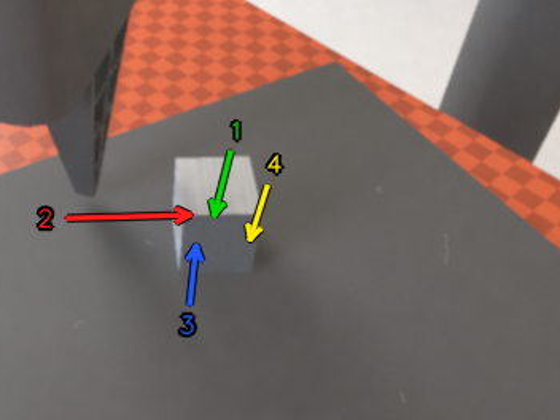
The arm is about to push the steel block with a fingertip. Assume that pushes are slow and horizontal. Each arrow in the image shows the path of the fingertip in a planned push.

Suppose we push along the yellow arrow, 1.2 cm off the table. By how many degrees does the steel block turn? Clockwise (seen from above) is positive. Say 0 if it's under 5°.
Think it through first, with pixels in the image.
The push goes from (267, 186) to (250, 239).
In the image, it goes mostly down.
The center of mass is at (213, 215). Projected to the push's height, it's at (212, 226).
The push's line passes right of the center of mass.
Pushing down, right of the center of mass, turns it clockwise.
Answer: 17
